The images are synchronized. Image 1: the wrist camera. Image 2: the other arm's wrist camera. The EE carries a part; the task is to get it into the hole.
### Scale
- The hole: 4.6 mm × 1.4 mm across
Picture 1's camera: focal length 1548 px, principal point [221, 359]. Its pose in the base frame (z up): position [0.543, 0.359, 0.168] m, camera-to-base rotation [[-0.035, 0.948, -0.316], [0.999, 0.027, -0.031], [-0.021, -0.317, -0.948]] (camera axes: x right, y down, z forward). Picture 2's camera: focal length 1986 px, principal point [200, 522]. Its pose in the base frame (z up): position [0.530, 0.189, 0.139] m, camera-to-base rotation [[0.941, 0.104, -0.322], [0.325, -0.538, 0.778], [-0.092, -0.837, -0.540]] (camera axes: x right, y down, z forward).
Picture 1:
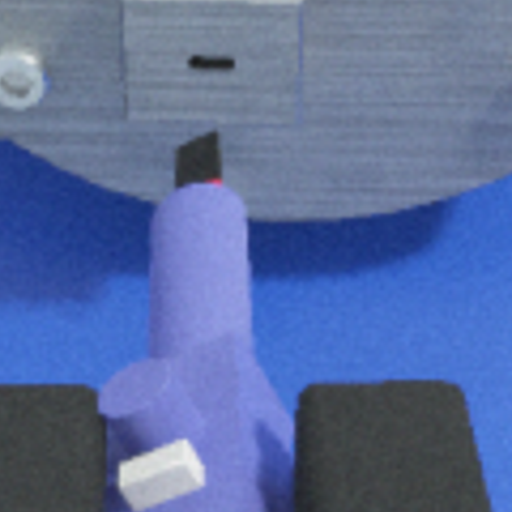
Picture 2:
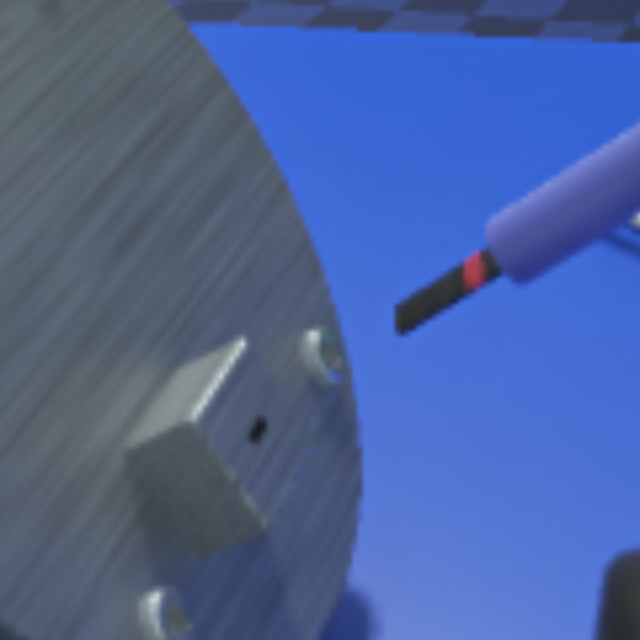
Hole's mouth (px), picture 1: [211, 63]
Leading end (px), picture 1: [198, 141]
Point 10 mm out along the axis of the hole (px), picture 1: [206, 120]
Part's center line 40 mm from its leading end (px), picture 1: [200, 441]
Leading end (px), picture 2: [397, 321]
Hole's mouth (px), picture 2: [258, 430]
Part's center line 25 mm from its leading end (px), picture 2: [617, 183]
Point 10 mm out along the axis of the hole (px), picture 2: [337, 394]
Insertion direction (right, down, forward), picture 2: [-0.77, 0.33, 0.55]
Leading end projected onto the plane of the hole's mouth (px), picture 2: [234, 399]
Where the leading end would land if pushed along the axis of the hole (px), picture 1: [209, 23]

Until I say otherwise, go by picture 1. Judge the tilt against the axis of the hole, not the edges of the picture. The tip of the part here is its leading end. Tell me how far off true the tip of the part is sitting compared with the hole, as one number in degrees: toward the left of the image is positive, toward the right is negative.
3°

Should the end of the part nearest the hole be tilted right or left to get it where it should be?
right

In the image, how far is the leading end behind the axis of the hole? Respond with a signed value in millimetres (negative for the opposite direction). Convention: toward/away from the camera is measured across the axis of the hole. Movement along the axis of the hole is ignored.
-4.2

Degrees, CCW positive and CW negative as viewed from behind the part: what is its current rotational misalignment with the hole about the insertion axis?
26°

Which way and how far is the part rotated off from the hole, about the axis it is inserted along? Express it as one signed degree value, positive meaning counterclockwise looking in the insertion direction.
+26°

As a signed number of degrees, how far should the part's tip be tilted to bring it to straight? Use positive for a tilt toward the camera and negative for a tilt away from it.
+6°

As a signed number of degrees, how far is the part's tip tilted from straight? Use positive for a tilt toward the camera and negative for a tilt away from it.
-6°

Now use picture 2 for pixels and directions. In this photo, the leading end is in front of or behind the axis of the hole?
In front
